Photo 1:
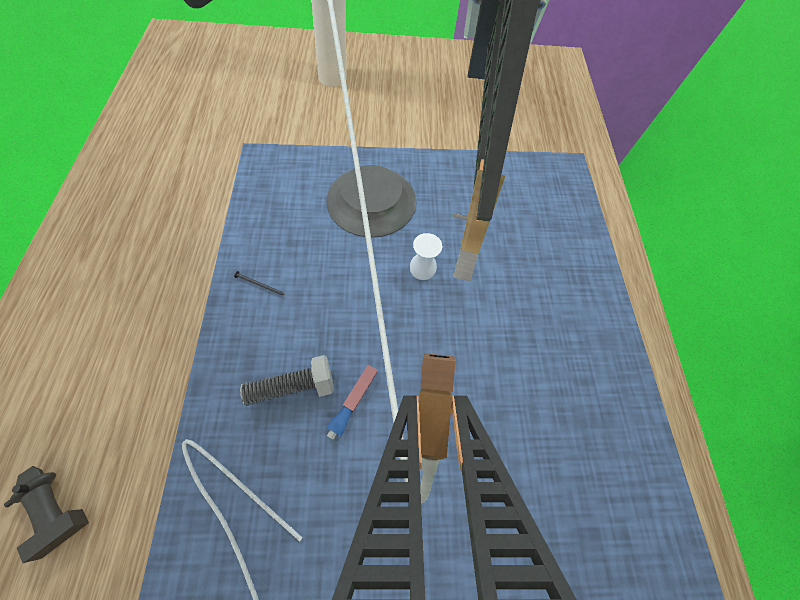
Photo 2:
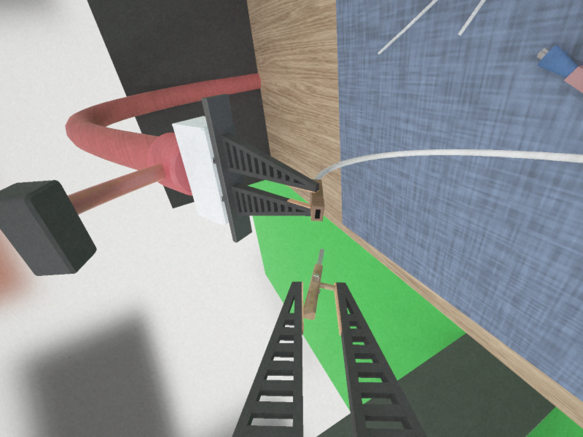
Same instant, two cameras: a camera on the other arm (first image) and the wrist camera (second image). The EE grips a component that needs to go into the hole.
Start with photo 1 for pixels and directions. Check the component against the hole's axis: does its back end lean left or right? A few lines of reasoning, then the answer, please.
Tip at (461, 278)
10 mm back along its center line: (469, 251)
If it were straight, that would be at (464, 250)
The difference has a component of 5.1 px right
At about 2.86 px/mm, that's 5.1 / 2.86 = 1.8 mm
Its back end leans asin(1.8 / 10) = 10° that way, so its tip points left
Final answer: Right
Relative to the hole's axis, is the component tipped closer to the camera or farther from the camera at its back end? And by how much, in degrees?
11 deg closer
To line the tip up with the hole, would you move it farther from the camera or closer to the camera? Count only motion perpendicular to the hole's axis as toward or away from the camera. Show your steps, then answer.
Photo 1: tip at (461, 278), hole at (439, 356)
Photo 2: tip at (321, 252), hole at (317, 214)
Let g be the gap along the axis, d the offset away from photo 1's camera, and s the offset to the right in photo 1
s ≈ 5.4 mm
In photo 1 it looks 28.2 mm out along the axis: 0.98 g + 0.2 d = 28.2
In photo 2 it looks 0.7 mm across the axis (right is positive): 0.98 d - 0.19 s = 0.7
Solving: g = 28.4 mm, d = 1.8 mm
Final answer: Closer
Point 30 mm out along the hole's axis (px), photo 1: (446, 273)
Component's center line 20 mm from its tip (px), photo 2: (315, 283)
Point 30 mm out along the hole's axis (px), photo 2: (320, 246)
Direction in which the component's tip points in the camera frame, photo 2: [0.24, -0.70, 0.68]
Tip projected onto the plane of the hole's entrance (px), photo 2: (319, 221)
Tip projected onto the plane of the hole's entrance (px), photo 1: (454, 357)
